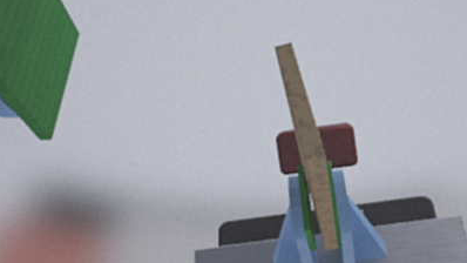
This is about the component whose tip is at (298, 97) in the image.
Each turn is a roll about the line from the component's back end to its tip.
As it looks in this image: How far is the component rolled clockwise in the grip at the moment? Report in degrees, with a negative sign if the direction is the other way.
-8

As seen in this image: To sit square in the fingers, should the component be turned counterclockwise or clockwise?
Clockwise

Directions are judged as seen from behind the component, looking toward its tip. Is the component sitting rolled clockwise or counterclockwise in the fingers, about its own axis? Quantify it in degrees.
Clockwise, 8°

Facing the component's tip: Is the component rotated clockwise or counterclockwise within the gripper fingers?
Counterclockwise

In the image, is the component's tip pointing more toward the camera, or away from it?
Toward
